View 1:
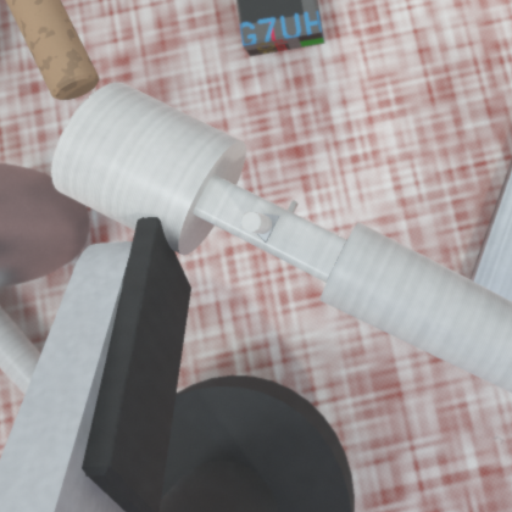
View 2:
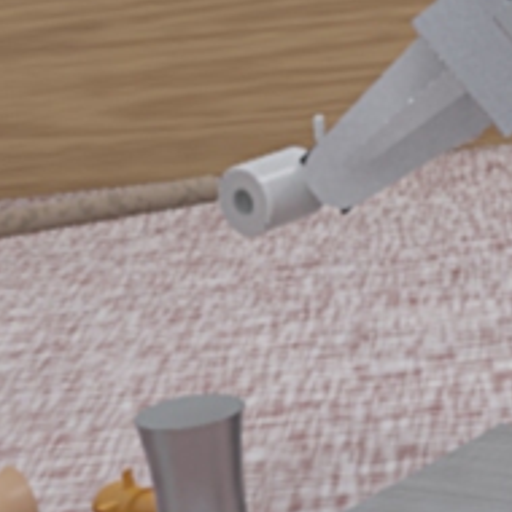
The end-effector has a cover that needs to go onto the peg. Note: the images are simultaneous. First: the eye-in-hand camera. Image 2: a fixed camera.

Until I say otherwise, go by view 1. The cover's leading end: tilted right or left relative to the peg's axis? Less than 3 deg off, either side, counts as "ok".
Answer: left
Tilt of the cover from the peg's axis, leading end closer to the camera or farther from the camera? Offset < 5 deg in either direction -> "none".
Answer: farther
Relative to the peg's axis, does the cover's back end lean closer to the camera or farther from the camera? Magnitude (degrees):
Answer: closer, 11.6 deg
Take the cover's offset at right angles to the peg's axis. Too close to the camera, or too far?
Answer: Too far.
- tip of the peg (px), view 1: (77, 89)
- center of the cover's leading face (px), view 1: (92, 136)
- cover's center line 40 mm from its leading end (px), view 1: (427, 304)
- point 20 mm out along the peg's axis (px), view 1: (159, 258)
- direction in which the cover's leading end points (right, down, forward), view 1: [-0.90, -0.42, 0.12]
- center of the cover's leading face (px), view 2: (243, 202)
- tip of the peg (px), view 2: (216, 188)
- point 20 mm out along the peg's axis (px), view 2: (322, 170)
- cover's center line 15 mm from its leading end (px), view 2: (300, 182)
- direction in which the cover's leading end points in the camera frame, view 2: [-0.62, 0.16, -0.77]
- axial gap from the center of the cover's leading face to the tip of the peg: 4.3 mm
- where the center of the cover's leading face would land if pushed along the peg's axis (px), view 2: (219, 206)
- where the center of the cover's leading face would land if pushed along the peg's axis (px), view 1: (76, 102)
